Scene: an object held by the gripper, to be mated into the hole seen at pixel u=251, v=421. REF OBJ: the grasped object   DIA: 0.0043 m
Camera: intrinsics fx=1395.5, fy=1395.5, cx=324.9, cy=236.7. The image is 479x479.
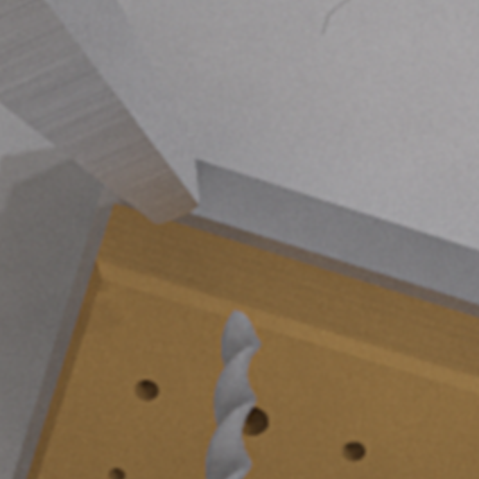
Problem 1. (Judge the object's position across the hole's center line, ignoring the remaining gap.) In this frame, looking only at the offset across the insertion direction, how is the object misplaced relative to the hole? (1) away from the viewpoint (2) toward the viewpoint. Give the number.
2
